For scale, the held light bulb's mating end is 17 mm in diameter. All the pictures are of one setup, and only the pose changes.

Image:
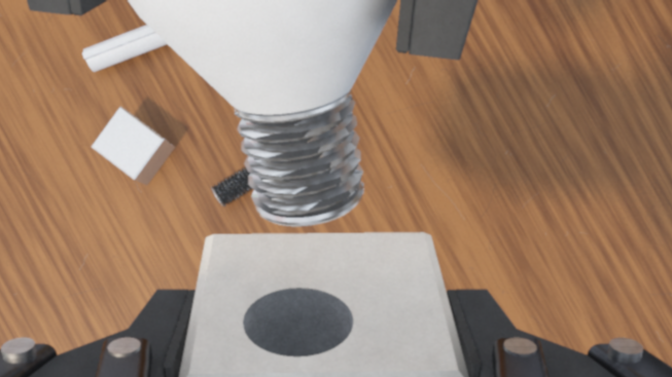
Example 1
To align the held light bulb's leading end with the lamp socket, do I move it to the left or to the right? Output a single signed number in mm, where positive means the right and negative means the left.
-2.0

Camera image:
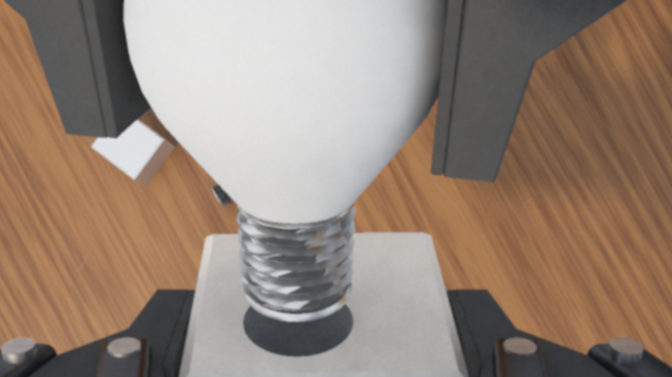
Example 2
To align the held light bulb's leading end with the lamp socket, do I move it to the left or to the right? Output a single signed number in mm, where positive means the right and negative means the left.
0.0

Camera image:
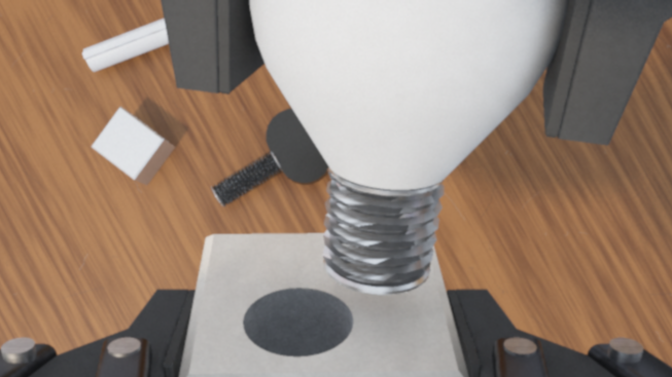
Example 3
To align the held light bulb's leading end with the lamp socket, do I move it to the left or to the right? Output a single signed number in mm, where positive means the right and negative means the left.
-11.9

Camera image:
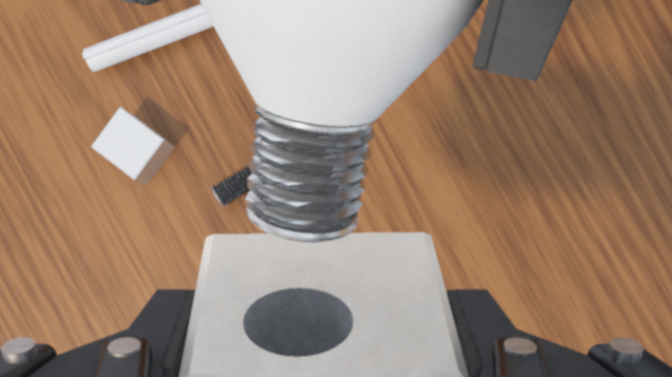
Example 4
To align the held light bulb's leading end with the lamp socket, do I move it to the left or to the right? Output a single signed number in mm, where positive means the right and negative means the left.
-0.8

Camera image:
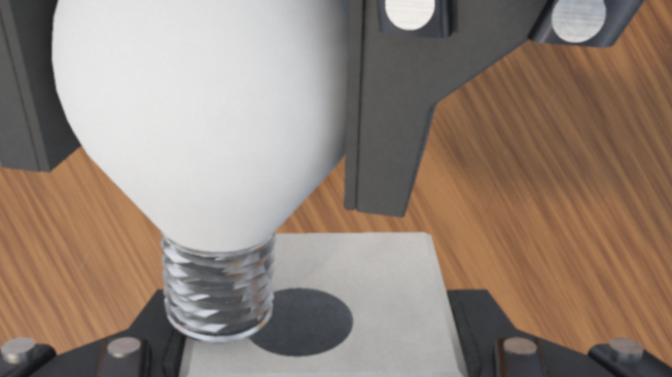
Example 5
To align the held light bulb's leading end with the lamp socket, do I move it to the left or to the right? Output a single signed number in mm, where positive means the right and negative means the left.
12.3

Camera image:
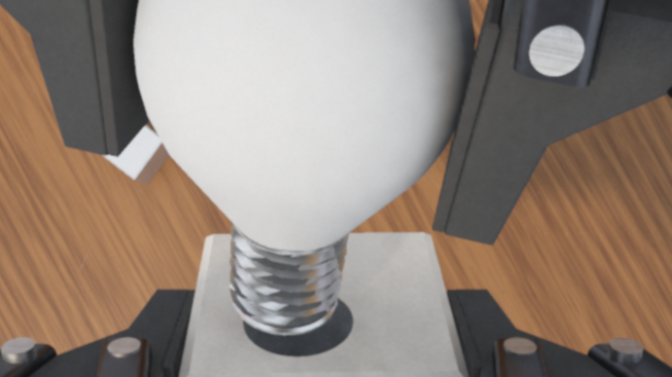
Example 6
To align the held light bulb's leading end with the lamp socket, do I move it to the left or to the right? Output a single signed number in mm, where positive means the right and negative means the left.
2.1

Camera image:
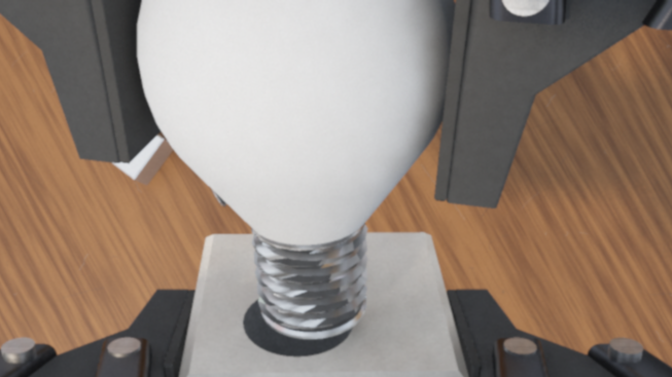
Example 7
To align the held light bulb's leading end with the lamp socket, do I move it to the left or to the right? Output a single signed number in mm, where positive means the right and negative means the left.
-2.4

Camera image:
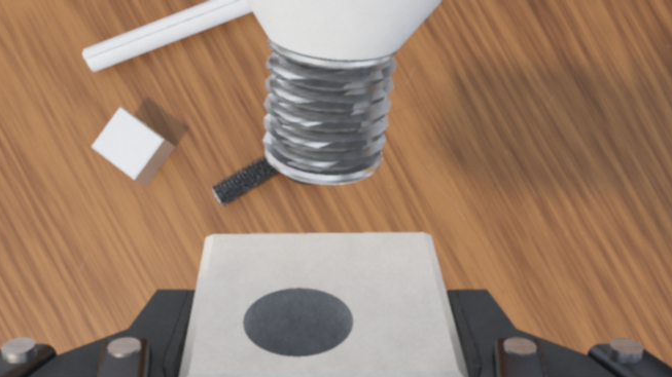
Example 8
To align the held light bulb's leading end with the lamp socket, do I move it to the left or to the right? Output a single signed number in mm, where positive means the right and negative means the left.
-3.8
